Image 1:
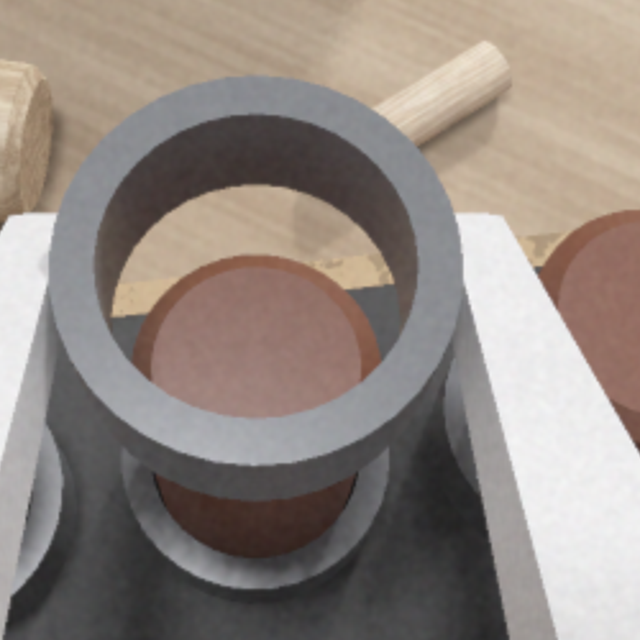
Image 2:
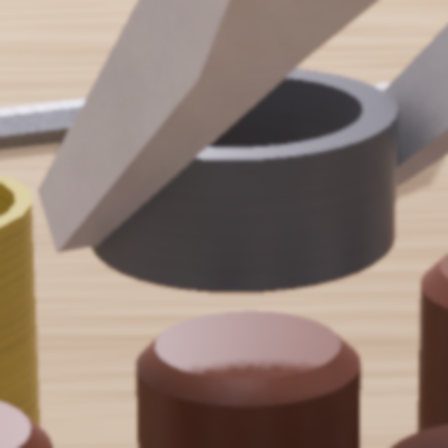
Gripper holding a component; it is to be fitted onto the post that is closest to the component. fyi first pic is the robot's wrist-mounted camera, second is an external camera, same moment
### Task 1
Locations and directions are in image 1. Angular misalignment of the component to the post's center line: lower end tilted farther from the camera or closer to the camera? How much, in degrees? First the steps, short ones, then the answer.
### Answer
If it were straight, the component would be seen about 18° from end-on
It's seen about 18° from end-on
Its tail end leans 18 - 18 = 0°
Answer: 0 deg
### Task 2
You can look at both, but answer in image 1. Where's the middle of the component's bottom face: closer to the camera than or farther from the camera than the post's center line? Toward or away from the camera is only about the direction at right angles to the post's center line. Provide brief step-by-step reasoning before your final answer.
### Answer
Image 1: lower end at (256, 317), post at (256, 365)
Image 2: lower end at (242, 240), post at (247, 343)
Let g be the gap along the axis, d the offset away from image 1's camera, and s the offset to the right in image 1
s ≈ -0.1 mm
In image 1 it looks 3.9 mm out along the axis: 0.28 g + 0.96 d = 3.9
In image 2 it looks 10.1 mm out along the axis: 0.93 g + 0.32 d + 0.17 s = 10.1
Solving: g = 10.5 mm, d = 1.0 mm
Answer: farther
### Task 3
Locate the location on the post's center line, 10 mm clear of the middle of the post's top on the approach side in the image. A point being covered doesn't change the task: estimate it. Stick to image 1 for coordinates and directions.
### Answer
(256, 330)
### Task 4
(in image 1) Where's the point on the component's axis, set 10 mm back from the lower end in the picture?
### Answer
(256, 275)
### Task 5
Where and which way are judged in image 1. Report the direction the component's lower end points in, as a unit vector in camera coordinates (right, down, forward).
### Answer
[0.00, 0.35, 0.94]
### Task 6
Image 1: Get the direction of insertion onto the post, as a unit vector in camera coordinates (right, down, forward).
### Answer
[0.00, 0.36, 0.93]
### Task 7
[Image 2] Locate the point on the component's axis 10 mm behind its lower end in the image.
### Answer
(241, 142)
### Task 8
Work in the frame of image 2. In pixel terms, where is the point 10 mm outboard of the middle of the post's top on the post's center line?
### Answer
(247, 248)
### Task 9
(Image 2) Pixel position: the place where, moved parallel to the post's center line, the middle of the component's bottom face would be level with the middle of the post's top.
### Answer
(242, 341)
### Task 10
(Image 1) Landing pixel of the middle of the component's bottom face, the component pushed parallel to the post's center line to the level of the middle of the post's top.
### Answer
(255, 355)
